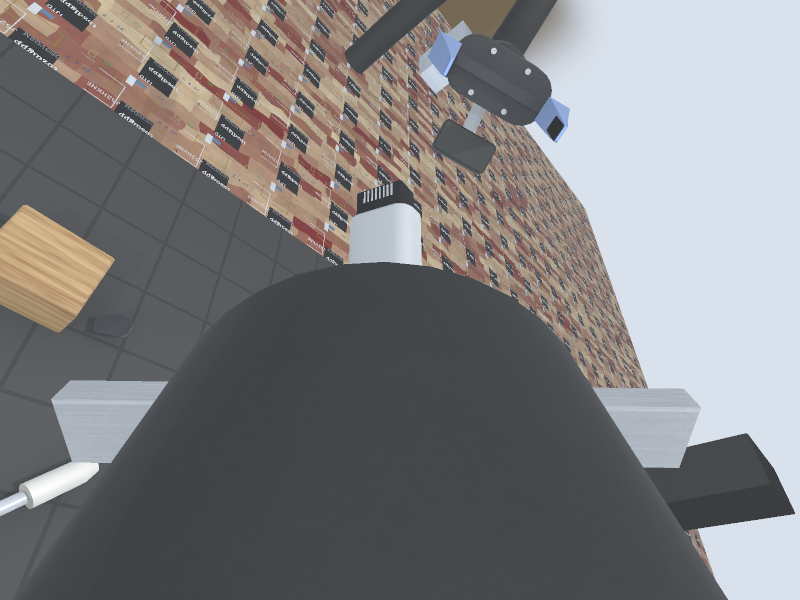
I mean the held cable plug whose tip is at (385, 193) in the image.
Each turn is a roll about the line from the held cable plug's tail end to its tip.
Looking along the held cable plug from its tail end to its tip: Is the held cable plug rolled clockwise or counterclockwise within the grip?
counterclockwise
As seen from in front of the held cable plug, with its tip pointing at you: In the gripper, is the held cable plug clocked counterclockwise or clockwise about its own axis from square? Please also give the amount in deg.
clockwise, 30°
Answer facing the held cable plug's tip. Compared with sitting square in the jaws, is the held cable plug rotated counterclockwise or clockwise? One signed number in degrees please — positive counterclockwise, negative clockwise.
-30
